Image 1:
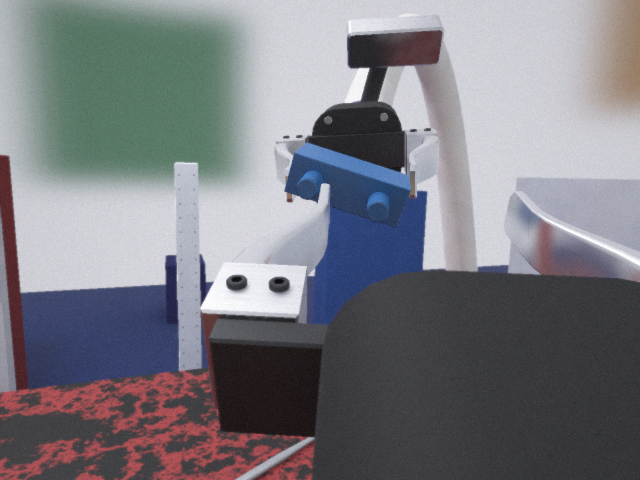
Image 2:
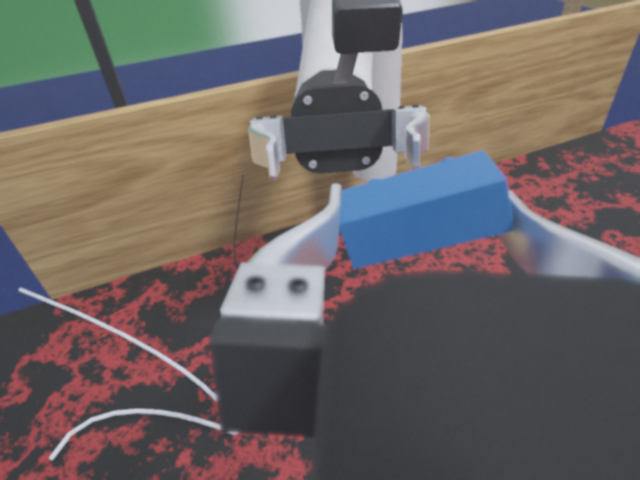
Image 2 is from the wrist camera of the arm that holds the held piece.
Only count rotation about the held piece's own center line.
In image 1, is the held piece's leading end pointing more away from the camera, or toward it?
toward

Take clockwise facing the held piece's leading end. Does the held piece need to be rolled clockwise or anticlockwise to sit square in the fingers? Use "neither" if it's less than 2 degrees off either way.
anticlockwise

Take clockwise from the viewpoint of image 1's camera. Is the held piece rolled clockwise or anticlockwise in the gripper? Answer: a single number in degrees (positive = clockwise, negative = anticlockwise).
20
